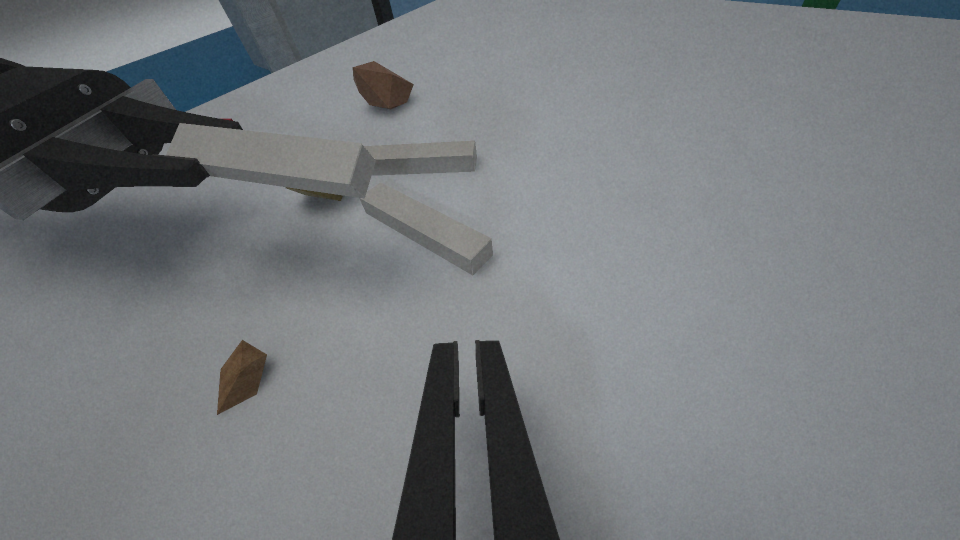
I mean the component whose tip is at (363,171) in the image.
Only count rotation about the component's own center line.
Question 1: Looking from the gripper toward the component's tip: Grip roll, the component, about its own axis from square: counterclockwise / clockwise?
Clockwise

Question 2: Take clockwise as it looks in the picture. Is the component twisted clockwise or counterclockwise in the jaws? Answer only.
Counterclockwise

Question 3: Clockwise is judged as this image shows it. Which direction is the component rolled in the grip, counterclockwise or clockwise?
Counterclockwise
